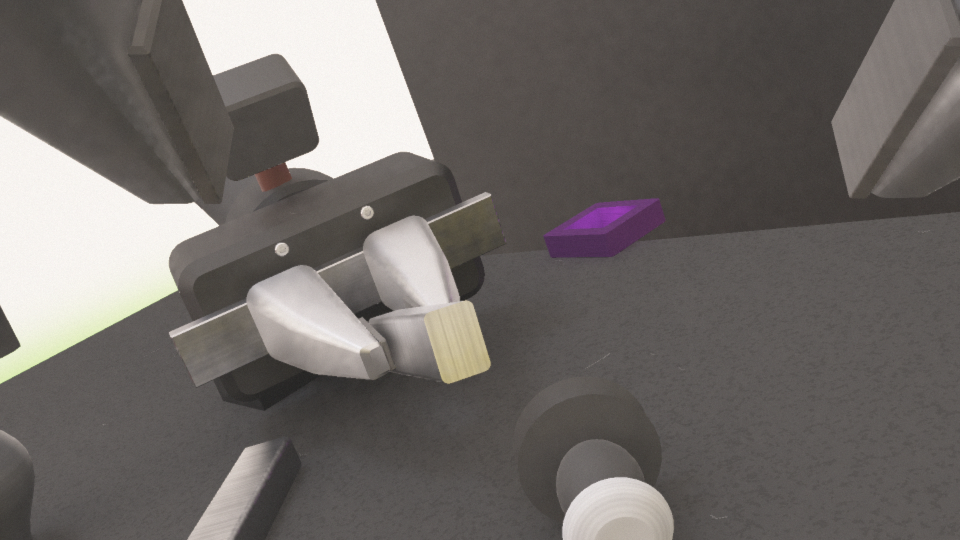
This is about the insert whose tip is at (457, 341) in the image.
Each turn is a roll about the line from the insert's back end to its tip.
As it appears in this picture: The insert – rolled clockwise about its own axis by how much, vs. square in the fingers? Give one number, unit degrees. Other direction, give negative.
7.6
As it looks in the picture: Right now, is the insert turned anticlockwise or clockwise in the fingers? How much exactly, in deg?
7.6° clockwise
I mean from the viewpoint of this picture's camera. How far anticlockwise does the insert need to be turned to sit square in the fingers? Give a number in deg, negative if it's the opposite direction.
7.6
